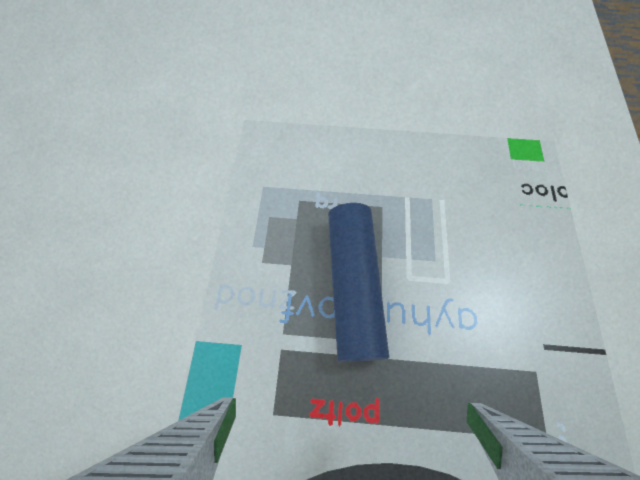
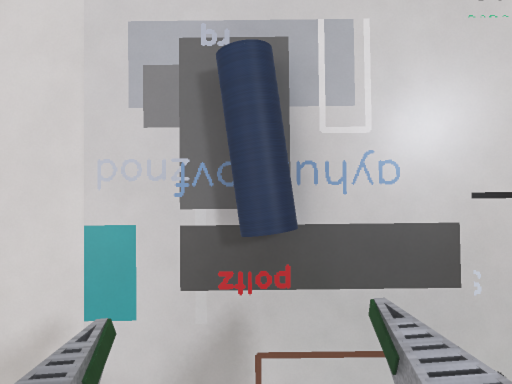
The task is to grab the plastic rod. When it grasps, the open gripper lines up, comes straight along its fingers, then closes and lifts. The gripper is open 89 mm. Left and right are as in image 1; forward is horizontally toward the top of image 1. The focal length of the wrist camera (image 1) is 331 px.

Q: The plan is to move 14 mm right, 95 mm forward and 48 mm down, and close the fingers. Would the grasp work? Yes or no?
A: No

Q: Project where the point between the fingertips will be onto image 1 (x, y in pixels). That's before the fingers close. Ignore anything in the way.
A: [361, 235]

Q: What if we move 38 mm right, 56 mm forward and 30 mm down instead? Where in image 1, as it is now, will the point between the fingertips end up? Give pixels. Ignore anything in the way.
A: [413, 288]

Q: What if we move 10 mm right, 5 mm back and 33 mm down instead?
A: [365, 415]

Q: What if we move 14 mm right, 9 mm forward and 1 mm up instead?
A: [386, 385]

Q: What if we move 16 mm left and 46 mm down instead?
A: [311, 402]

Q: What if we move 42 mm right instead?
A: [459, 409]

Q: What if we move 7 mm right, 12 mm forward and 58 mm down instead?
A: [354, 378]

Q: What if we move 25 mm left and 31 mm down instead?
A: [293, 404]
